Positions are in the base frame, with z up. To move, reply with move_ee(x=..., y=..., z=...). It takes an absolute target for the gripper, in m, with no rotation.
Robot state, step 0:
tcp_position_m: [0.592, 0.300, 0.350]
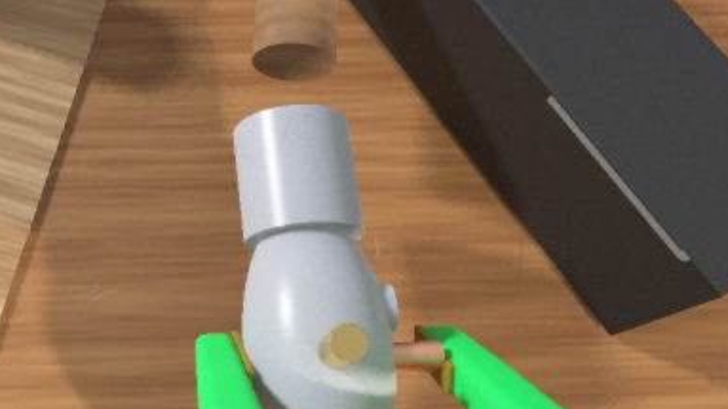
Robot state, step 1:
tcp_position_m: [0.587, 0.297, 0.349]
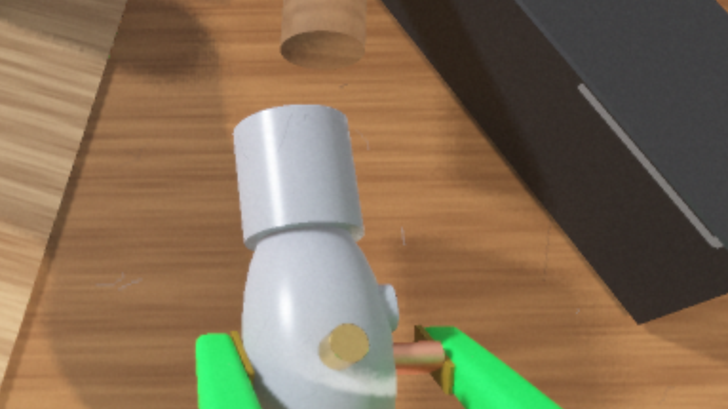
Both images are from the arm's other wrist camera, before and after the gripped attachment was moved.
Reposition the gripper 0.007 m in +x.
move_ee(x=0.594, y=0.297, z=0.349)
